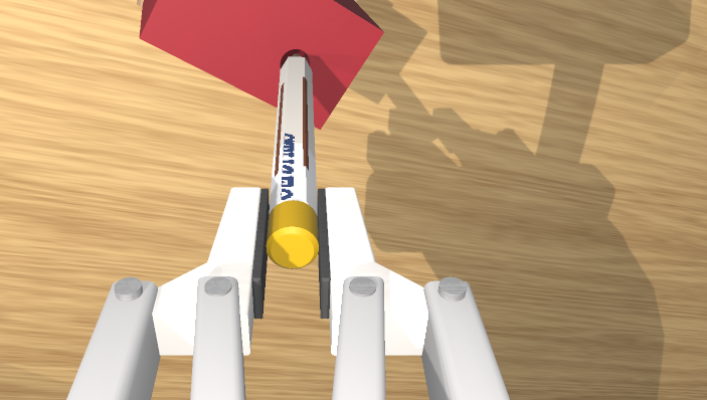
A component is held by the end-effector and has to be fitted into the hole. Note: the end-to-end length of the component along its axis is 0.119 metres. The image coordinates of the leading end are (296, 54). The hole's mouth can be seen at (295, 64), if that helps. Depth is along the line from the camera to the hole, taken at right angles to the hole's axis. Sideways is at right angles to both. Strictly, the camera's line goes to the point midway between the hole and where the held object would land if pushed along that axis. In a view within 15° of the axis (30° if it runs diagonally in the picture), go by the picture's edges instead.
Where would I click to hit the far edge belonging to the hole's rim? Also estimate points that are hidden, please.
(301, 76)

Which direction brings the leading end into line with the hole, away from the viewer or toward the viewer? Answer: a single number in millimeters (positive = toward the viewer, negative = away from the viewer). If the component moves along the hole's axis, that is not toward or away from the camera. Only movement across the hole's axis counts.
-4

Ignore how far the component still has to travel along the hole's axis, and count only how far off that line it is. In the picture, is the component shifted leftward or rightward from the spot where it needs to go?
It's shifted rightward.

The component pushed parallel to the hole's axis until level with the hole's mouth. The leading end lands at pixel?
(295, 52)

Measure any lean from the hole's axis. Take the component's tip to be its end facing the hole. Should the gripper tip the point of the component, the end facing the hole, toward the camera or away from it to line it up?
Toward the camera

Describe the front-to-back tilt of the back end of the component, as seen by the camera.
Leaning toward the camera

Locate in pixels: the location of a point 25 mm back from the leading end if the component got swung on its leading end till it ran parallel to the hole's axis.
(309, 79)

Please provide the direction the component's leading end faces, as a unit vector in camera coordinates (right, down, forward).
[0.00, -0.57, 0.82]

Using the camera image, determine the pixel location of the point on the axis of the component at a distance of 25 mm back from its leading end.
(295, 79)

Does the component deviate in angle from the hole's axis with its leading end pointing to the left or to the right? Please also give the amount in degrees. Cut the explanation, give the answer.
right, 9°
